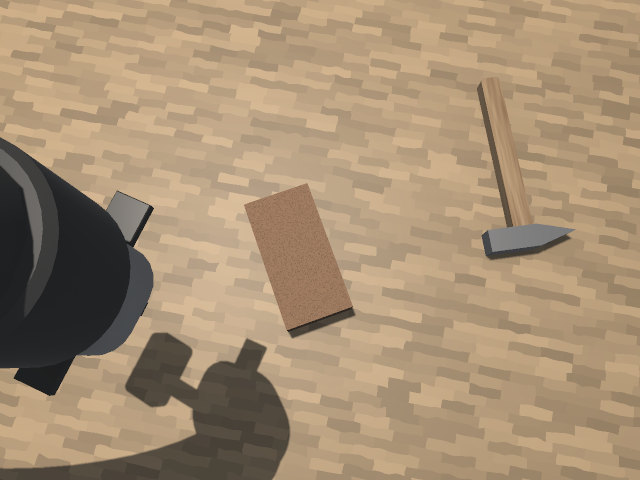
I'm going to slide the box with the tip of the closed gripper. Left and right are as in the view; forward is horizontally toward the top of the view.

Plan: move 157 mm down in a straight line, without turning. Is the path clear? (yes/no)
yes
